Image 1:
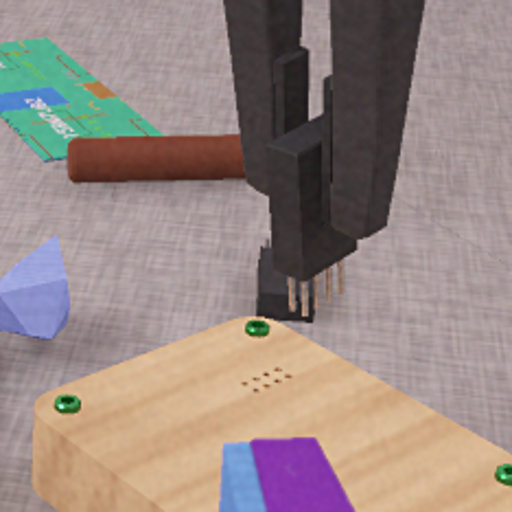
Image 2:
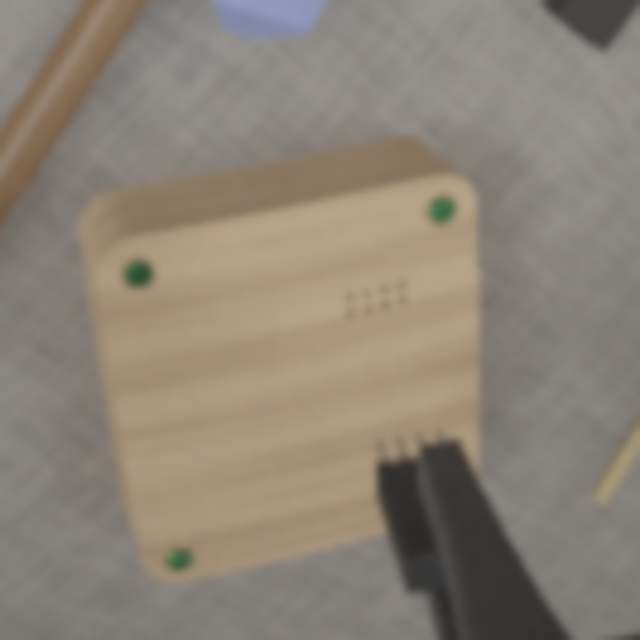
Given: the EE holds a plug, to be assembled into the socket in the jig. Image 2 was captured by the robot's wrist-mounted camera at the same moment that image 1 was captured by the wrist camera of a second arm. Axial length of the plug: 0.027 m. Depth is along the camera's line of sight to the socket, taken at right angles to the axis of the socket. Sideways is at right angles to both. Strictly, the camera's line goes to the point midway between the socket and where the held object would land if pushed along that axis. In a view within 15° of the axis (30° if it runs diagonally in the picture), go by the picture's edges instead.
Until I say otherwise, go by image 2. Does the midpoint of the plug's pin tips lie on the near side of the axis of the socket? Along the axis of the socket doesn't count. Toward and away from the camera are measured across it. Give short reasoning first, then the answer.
Image 2: leading end at (409, 444), socket at (377, 299)
Image 1: leading end at (317, 300), socket at (267, 379)
Let g be the gap along the axis, d the offset away from image 2's camera, and s the offset to the right in image 2
s ≈ -8.0 mm
In image 2 it looks 18.5 mm out along the axis: 0.61 g + 0.79 d + 0.03 s = 18.5
In image 1 it looks 12.5 mm out along the axis: 0.86 g - 0.13 d + 0.49 s = 12.5
Solving: g = 20.3 mm, d = 8.0 mm
So: No
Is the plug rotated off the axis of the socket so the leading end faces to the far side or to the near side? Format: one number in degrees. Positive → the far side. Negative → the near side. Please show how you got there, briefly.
Leading end at (409, 444)
10 mm back along its center line: (425, 487)
If it were straight, that would be at (440, 488)
The difference has a component of 8.0 px to the near side
At about 5.38 px/mm, that's 8.0 / 5.38 = 1.5 mm
Its rear end leans asin(1.5 / 10) = 9° that way, so its leading end points to the far side
So: 9
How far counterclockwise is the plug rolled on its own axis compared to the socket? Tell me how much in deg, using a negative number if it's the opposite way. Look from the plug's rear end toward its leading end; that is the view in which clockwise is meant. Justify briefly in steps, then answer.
Across its leading end, its midline runs from (376, 449) to (441, 439)
Matched to the socket, that would run from (376, 449) to (441, 439)
So it's rolled about 0°
So: 0
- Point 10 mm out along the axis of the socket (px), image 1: (275, 325)
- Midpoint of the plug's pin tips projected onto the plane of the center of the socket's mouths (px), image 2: (354, 365)
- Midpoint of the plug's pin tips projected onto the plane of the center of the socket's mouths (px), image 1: (297, 415)
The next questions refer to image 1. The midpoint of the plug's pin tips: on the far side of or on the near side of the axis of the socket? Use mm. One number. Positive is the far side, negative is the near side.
-9.7
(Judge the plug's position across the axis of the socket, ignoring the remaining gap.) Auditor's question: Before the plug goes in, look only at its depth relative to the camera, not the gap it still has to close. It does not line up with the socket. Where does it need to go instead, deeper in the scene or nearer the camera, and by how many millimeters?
Deeper in the scene, 9.7 mm
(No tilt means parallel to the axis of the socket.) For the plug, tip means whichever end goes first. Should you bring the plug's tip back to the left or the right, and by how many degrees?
The left, 10°
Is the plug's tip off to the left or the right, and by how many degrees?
The right, 10°
